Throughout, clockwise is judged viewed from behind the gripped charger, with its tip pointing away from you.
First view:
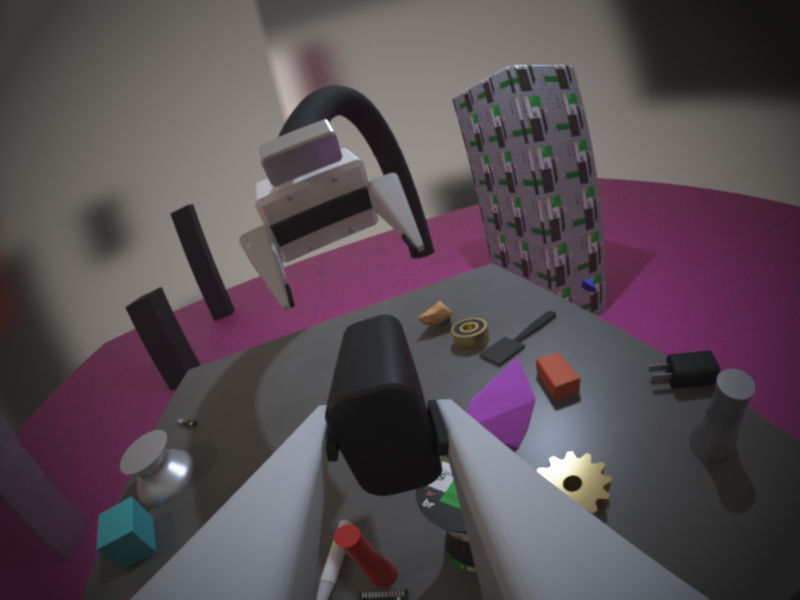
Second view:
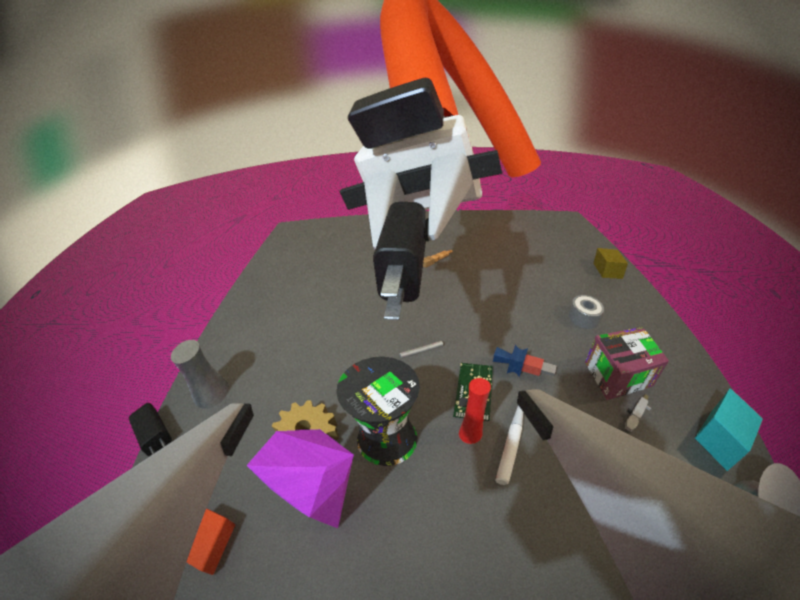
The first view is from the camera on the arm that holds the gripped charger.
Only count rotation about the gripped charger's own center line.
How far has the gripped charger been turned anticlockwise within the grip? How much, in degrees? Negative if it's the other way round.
15
